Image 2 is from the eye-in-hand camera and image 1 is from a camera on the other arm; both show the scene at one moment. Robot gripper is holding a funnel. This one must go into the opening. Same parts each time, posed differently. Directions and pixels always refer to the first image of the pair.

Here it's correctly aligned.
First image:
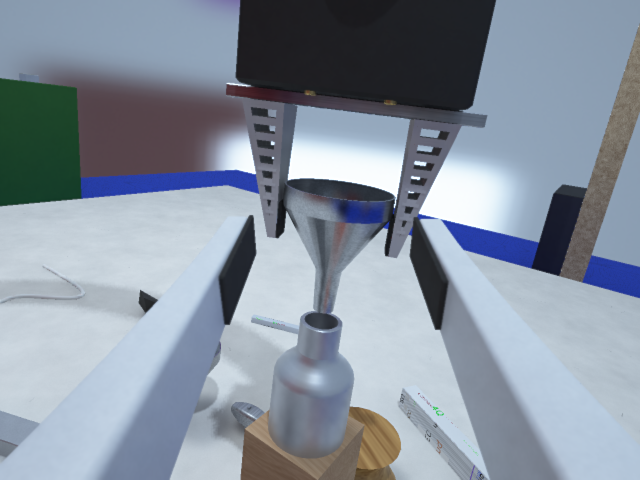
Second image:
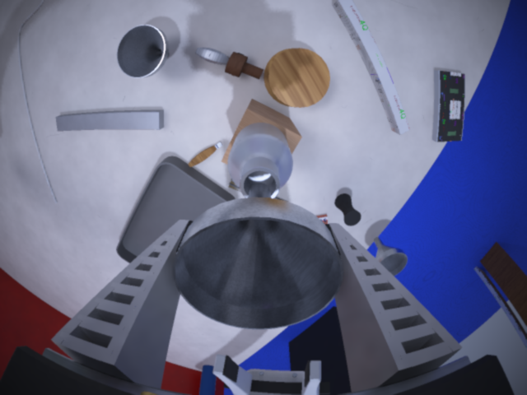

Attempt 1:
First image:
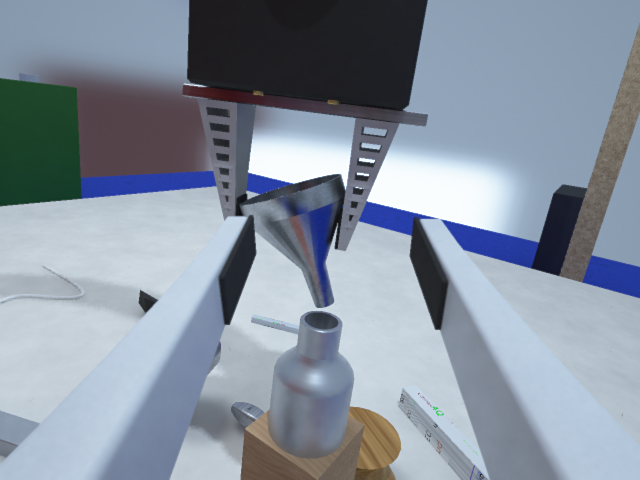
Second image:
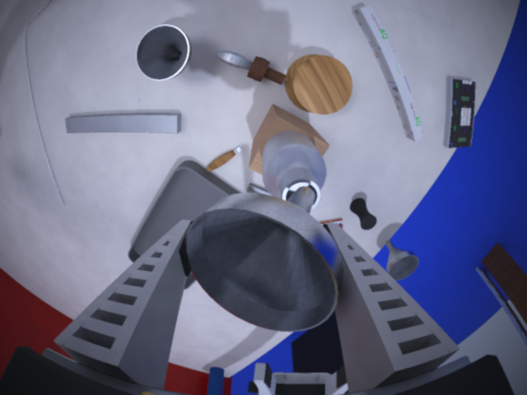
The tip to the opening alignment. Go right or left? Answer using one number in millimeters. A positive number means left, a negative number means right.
0.5
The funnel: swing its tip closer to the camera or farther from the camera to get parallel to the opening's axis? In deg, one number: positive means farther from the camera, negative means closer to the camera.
1.8

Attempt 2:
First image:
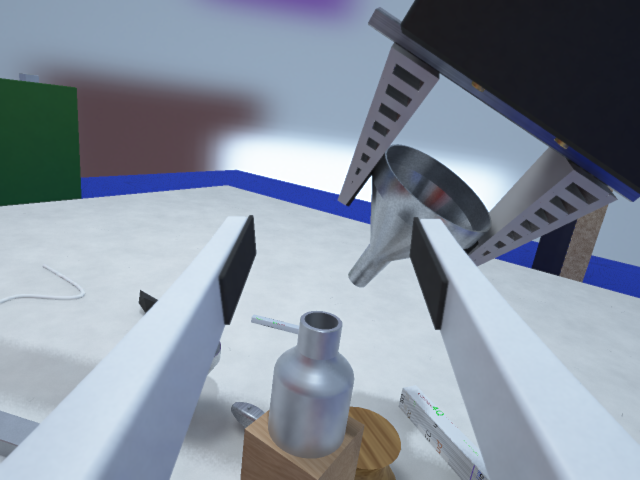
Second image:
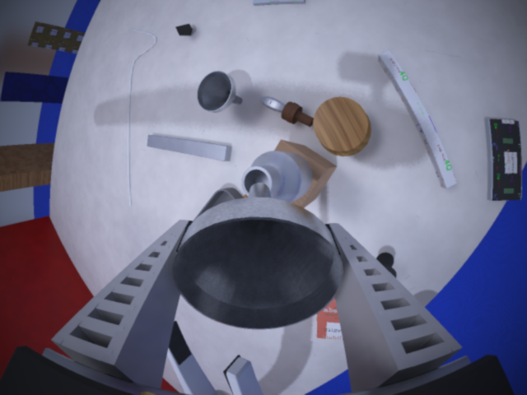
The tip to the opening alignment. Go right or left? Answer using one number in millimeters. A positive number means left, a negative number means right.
15.4
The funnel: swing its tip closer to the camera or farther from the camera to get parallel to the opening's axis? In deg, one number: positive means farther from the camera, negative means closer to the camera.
-19.9
